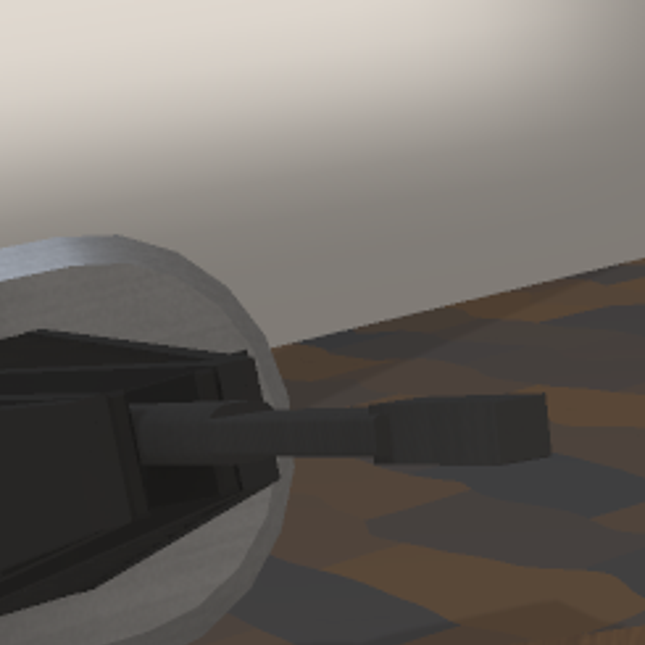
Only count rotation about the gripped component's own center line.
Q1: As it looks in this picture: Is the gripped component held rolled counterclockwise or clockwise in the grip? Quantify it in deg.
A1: clockwise, 6°
